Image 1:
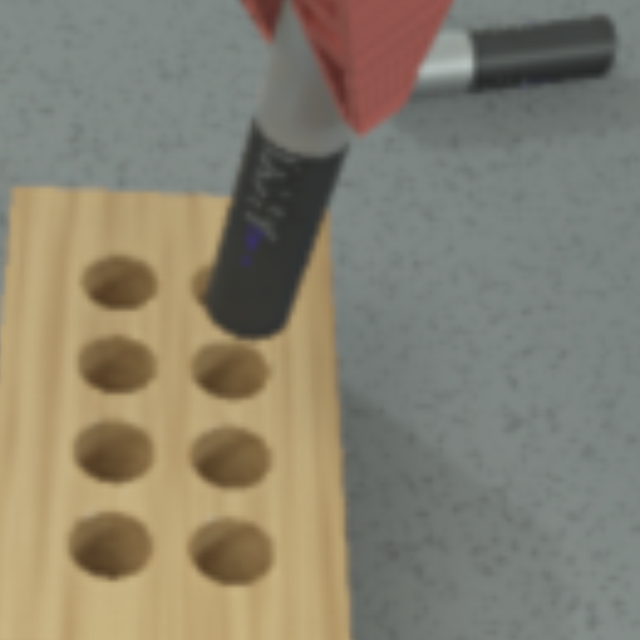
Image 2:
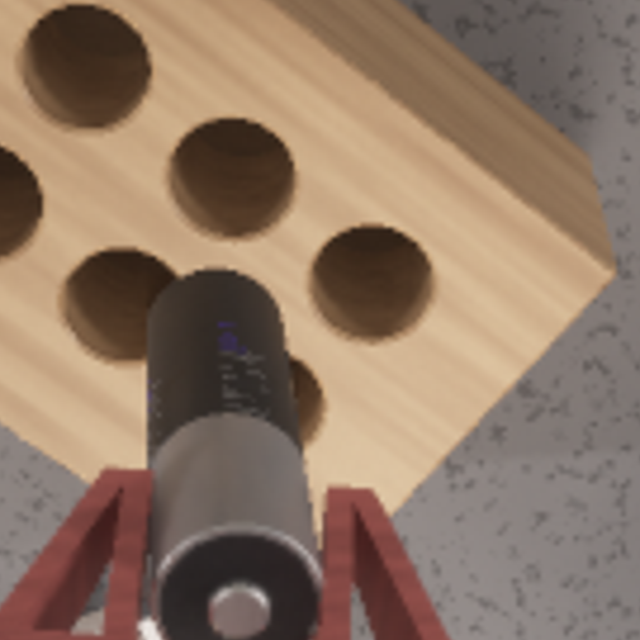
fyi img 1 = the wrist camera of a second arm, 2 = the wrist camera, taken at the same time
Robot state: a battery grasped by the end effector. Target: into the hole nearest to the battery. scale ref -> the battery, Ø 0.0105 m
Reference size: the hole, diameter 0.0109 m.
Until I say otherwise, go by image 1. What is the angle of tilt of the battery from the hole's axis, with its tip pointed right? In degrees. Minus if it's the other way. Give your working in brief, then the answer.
Tip at (246, 308)
30 mm back along its center line: (311, 97)
If it were straight, that would be at (284, 87)
The difference has a component of 27.8 px right
At about 9.94 px/mm, that's 27.8 / 9.94 = 2.8 mm
Its back end leans asin(2.8 / 30) = 5° that way, so its tip points left
Answer: -5
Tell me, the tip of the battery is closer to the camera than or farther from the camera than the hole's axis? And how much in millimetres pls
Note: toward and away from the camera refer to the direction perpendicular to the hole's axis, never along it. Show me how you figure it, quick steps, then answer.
Image 1: tip at (246, 308), hole at (231, 455)
Image 2: tip at (215, 330), hole at (232, 179)
Let g be the gap along the axis, d the offset away from image 1's camera, and s the offset to the right in image 1
s ≈ -1.4 mm
In image 1 it looks 16.9 mm out along the axis: 0.66 g + 0.75 d = 16.9
In image 2 it looks 11.5 mm out along the axis: 0.36 g - 0.58 d - 0.73 s = 11.5
Solving: g = 27.1 mm, d = -1.3 mm
Answer: 1.3 mm closer
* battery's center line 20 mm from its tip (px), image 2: (224, 439)
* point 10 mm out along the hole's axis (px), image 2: (226, 223)
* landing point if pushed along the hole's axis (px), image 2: (231, 200)
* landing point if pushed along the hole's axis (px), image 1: (220, 461)
